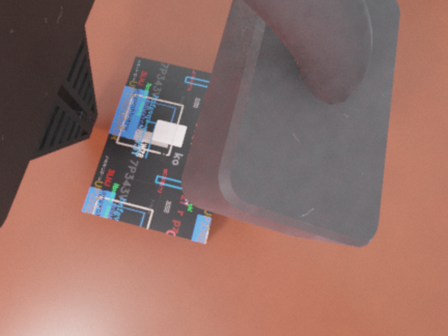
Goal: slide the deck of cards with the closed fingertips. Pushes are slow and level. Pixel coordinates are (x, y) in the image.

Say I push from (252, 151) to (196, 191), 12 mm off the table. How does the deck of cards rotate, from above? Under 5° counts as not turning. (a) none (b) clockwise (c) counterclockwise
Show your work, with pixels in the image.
In the image, it goes mostly left.
The center of mass is at (169, 146).
The push's line passes below the center of mass.
Pushing left, below the center of mass, turns it clockwise.
Answer: b
